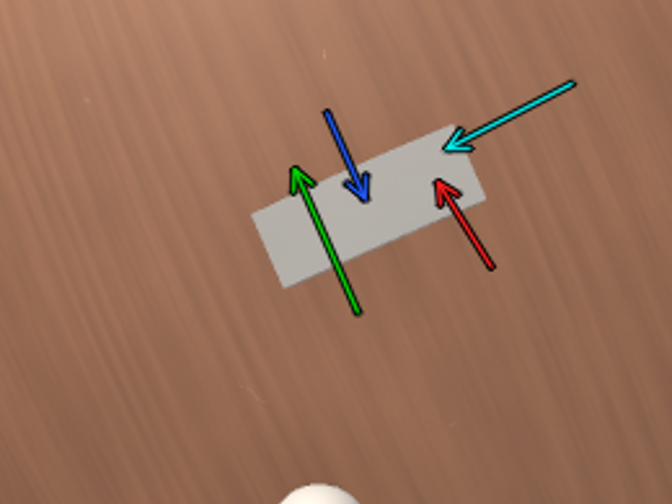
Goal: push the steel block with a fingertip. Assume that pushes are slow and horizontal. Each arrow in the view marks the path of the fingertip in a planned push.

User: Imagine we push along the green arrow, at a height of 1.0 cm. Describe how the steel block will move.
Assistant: It slides, and turns clockwise by about 55° (seen from above).
